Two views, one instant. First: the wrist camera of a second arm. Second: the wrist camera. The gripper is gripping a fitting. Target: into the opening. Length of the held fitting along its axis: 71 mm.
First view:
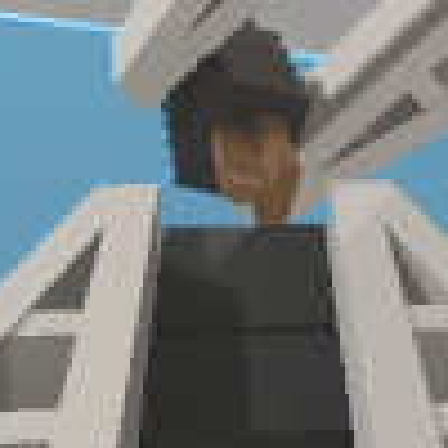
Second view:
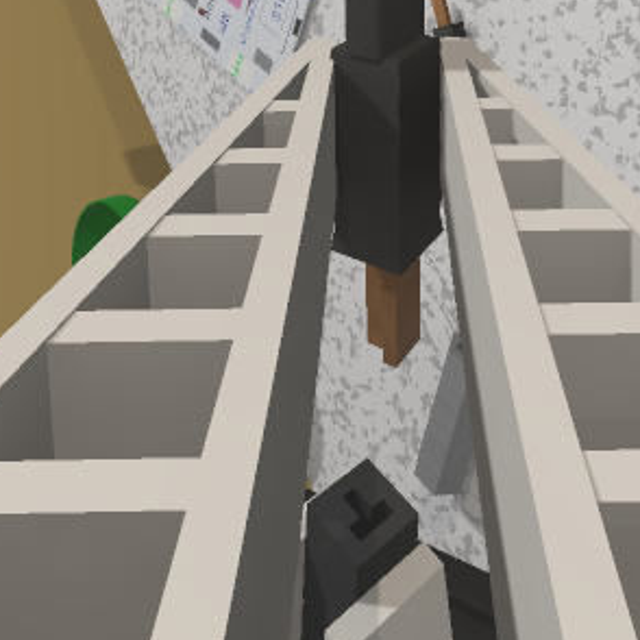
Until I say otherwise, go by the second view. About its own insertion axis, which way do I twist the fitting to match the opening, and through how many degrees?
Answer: Clockwise, through 16 degrees.
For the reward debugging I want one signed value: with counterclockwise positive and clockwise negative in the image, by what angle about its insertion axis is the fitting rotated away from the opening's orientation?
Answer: 16°
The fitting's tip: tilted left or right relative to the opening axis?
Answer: Right
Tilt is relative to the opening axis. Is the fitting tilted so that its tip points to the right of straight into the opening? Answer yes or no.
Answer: yes
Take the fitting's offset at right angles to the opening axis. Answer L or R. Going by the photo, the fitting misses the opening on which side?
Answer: R
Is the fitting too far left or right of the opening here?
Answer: right
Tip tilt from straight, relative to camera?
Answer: 4° toward the camera.
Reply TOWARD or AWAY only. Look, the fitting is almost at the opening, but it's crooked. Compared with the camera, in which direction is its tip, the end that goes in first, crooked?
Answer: TOWARD
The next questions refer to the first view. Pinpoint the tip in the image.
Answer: [259, 197]
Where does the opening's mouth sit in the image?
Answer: [244, 302]
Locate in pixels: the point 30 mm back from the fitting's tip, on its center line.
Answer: [222, 75]
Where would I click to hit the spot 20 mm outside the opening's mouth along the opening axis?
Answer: [243, 179]
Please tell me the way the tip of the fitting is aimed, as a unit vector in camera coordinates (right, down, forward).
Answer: [0.13, 0.12, -0.98]
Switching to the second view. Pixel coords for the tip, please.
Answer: [389, 346]
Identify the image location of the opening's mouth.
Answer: [362, 508]
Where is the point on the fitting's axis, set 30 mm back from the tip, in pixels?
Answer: [386, 72]
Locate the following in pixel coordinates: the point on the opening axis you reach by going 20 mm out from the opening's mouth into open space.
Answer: [372, 351]
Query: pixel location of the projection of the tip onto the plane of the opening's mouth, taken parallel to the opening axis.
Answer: [378, 507]
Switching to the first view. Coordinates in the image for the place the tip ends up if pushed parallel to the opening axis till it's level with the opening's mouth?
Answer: [263, 326]
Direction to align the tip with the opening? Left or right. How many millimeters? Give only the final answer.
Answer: Left, 1.0 mm
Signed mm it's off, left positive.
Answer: -1.0 mm
